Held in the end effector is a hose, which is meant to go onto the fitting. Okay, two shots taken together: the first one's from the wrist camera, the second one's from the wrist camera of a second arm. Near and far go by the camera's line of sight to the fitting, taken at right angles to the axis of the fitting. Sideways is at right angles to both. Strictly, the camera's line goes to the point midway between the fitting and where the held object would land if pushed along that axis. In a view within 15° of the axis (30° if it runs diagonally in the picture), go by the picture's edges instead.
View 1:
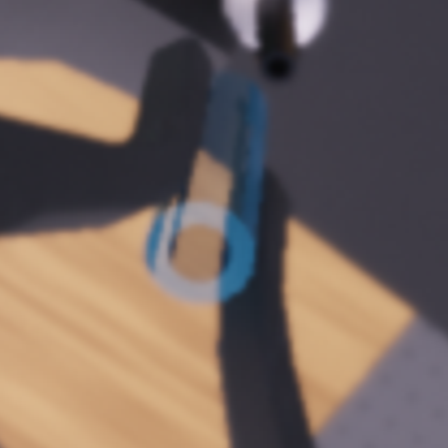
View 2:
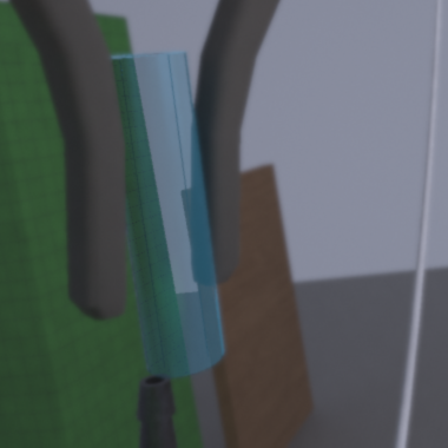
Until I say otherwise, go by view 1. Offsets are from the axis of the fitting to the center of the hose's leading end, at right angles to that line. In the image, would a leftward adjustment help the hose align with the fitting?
No
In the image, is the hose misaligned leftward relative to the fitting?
Yes
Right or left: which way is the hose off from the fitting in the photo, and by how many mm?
Left, 5 mm
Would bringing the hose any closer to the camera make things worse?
No
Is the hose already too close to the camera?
No
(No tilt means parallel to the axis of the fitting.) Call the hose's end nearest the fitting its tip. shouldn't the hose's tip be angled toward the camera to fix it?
yes
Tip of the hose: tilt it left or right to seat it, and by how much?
Left by 2°
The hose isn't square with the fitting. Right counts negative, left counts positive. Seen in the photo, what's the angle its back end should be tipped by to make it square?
-2°
